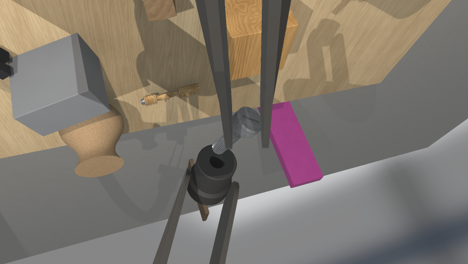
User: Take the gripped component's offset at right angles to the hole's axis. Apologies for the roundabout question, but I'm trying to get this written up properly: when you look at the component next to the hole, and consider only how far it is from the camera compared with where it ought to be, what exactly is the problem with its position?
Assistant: It's too close to the camera

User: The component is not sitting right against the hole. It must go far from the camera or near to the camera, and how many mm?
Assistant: Far from the camera, by 0.9 mm.

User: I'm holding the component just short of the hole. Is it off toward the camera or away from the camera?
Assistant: It's off toward the camera.

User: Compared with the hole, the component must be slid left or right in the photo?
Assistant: Right

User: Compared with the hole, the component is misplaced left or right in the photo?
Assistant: Left

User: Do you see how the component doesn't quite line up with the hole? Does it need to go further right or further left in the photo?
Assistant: It needs to go further right.

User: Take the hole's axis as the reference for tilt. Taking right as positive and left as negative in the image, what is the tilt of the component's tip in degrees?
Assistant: -17°

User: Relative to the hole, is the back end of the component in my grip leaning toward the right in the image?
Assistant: Yes

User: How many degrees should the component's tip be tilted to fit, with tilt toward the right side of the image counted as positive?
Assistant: 17°
